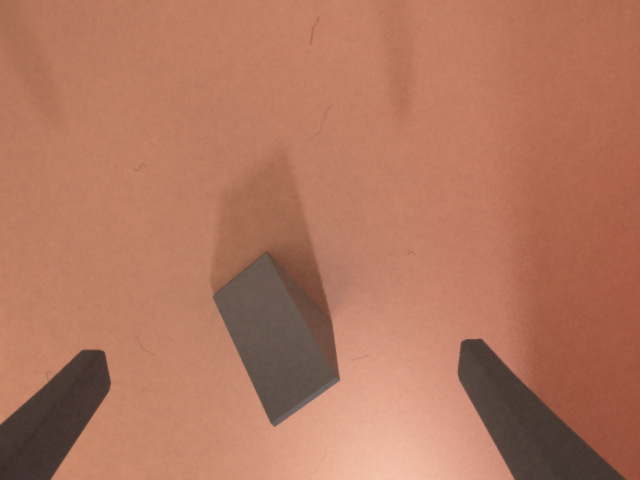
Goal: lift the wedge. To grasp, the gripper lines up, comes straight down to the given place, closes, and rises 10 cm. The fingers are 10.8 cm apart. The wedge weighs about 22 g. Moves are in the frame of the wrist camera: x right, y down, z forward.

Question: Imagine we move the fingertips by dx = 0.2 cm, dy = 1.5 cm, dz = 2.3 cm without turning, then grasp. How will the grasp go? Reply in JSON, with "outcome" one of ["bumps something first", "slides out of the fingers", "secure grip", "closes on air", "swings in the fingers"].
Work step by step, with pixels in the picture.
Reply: Open fingertips: (147, 389) and (444, 380)
Their height above the table: 2.5 cm
Way in: clear.
The fingers overlap it by 1.4 cm from their tips.
They meet a corner or a slope.
That's too steep for friction to hold.
Answer: {"outcome": "slides out of the fingers"}
